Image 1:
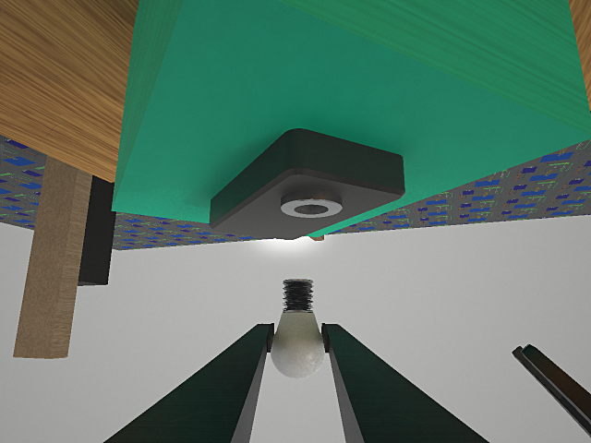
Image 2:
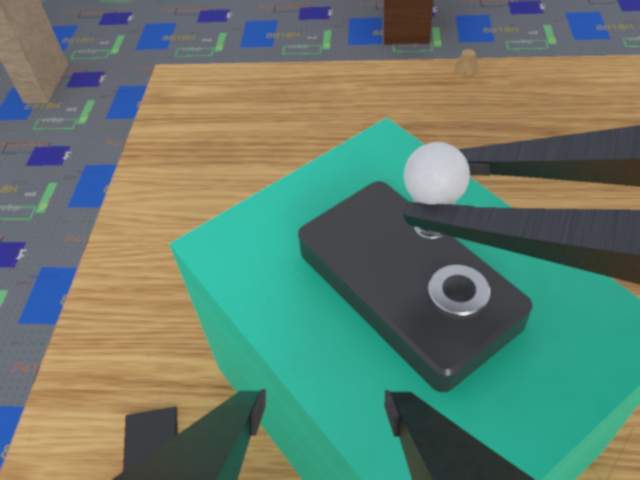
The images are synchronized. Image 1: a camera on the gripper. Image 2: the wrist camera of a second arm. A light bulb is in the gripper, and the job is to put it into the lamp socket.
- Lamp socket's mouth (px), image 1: (311, 209)
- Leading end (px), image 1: (298, 280)
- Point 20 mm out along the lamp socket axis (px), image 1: (311, 264)
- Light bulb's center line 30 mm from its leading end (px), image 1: (297, 364)
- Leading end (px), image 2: (430, 226)
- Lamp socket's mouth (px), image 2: (459, 288)
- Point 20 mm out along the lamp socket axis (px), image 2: (465, 254)
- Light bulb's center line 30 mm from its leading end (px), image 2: (437, 163)
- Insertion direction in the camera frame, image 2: [0.06, 0.64, 0.77]
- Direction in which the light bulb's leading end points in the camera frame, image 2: [0.06, 0.64, 0.77]
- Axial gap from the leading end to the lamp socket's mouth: 23.9 mm
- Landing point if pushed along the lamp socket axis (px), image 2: (426, 268)
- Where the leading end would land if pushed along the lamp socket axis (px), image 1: (298, 219)
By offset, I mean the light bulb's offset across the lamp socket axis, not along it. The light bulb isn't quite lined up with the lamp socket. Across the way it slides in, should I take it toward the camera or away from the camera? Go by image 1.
toward
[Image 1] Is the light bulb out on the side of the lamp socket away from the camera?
Yes
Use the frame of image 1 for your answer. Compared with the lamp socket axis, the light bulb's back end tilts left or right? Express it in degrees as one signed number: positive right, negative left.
0
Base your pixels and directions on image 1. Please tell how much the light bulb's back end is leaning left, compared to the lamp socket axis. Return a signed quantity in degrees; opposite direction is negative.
0
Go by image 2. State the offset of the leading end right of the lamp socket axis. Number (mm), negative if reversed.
-12.9
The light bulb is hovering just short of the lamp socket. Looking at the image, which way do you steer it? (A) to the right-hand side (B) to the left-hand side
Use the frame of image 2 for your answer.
A
